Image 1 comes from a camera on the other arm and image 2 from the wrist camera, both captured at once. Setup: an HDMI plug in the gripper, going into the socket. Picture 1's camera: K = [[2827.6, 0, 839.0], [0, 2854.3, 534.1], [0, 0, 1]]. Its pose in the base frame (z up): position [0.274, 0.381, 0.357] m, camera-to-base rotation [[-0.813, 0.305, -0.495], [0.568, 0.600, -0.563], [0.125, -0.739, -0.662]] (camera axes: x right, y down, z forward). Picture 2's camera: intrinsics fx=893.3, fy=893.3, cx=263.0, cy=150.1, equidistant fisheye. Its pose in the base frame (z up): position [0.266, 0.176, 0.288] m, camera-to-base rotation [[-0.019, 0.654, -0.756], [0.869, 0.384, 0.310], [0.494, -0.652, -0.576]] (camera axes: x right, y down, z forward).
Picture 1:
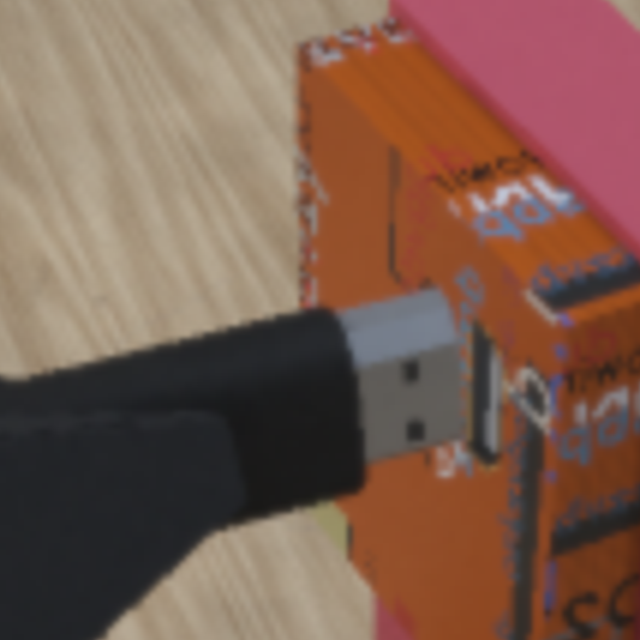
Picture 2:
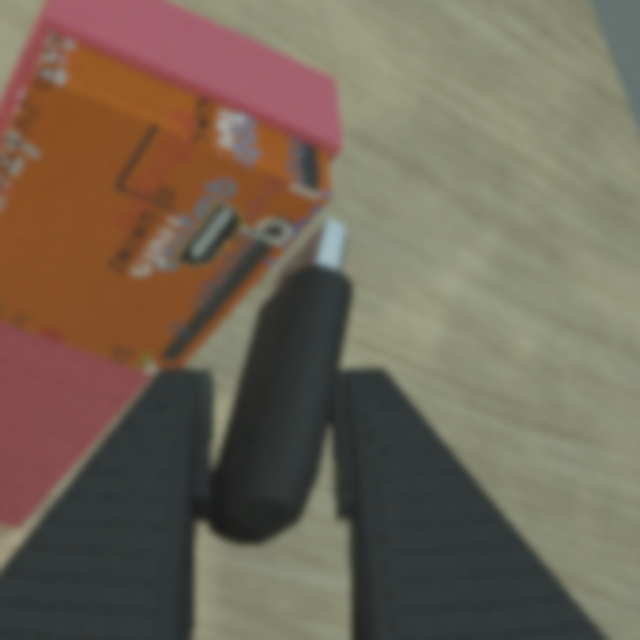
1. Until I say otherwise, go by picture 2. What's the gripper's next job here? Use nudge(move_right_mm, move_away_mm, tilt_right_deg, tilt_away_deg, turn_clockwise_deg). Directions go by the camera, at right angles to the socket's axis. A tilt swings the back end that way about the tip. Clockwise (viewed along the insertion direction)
nudge(-15.3, 7.4, 12, 1, 1)
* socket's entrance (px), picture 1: (486, 401)
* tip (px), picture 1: (454, 371)
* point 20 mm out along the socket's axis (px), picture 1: (280, 472)
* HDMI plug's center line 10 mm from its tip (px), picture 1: (335, 402)
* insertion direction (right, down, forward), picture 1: [0.80, -0.32, 0.51]
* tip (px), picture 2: (316, 251)
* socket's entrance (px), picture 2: (211, 237)
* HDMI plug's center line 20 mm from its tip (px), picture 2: (289, 366)
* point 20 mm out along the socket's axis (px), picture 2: (205, 343)
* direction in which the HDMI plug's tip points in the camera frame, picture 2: [0.20, -0.63, 0.75]
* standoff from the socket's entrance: 9.4 mm
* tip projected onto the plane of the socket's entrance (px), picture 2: (313, 204)
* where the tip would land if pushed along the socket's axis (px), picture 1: (553, 338)
